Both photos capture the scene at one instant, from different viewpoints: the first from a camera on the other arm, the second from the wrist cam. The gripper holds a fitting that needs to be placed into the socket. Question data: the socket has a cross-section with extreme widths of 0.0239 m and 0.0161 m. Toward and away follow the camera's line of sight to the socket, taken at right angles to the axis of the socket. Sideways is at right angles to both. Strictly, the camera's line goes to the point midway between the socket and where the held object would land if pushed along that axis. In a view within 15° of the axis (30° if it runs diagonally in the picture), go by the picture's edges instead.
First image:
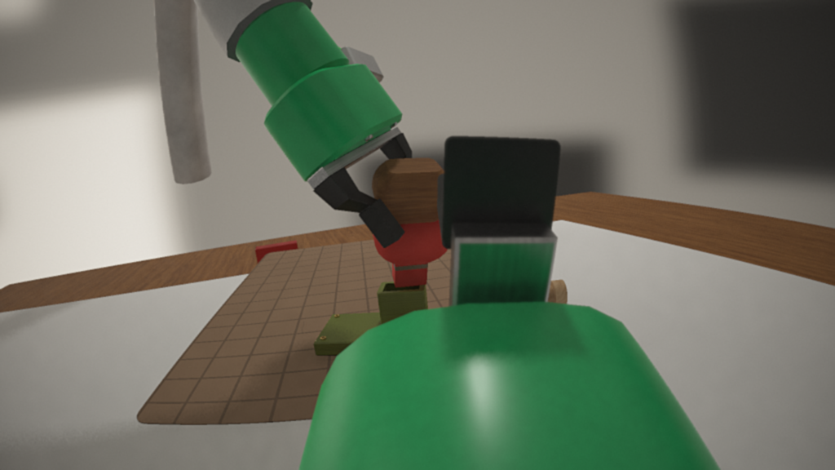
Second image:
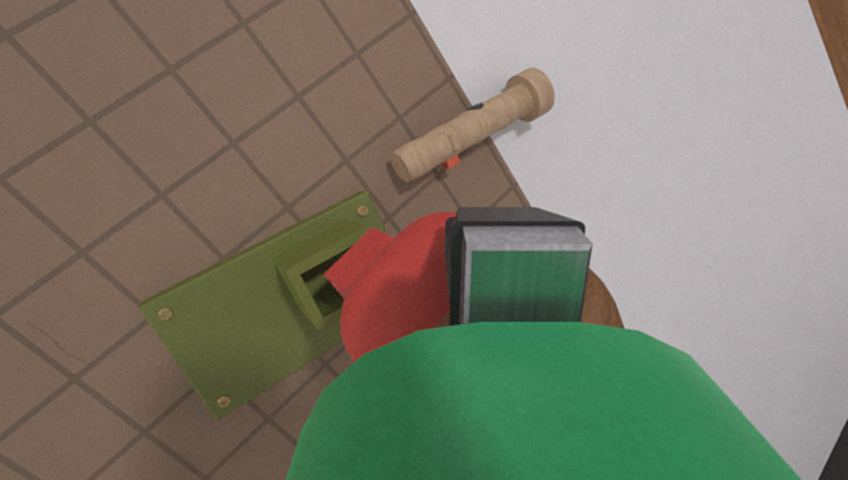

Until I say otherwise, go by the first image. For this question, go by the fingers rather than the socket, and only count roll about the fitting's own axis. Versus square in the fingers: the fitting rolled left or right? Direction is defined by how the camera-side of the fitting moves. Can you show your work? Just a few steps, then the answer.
Across its tip, its midline runs from (394, 281) to (423, 279)
Square in the fingers, that would run from (395, 277) to (423, 283)
So it's rolled about 31° right
=> Right
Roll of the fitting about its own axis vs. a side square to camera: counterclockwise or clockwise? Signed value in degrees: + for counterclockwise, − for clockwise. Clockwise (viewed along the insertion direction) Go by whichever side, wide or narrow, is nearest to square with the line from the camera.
12
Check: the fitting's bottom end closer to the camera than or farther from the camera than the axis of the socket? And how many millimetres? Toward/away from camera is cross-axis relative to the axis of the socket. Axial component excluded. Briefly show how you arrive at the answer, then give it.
The first image: tip at (409, 280), socket at (401, 286)
The second image: tip at (357, 263), socket at (345, 277)
Let g be the gap along the axis, d the offset away from the first image's camera, and s the offset to the right in the first image
s ≈ 5.3 mm
In the first image it looks 3.3 mm out along the axis: 0.95 g + 0.32 d = 3.3
In the second image it looks 0.8 mm out along the axis: 0.35 g - 0.87 d + 0.34 s = 0.8
Solving: g = 2.7 mm, d = 2.2 mm
=> Farther, 2.2 mm
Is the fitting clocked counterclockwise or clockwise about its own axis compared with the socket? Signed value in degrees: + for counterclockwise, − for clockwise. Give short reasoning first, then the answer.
Across its tip, its midline runs from (394, 281) to (423, 279)
Matched to the socket, that would run from (394, 279) to (424, 281)
So it's rolled about 15° counterclockwise
=> 15
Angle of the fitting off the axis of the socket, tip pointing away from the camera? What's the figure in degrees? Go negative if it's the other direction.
18
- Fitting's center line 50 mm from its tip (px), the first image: (411, 212)
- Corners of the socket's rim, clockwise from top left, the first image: (385, 283), (420, 281), (419, 289), (382, 291)
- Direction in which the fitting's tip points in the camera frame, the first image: [-0.03, 0.87, 0.49]
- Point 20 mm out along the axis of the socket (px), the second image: (366, 290)
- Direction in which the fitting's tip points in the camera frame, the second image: [-0.65, -0.31, 0.69]
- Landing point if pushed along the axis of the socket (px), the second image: (355, 261)
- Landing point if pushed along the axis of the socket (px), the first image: (409, 284)
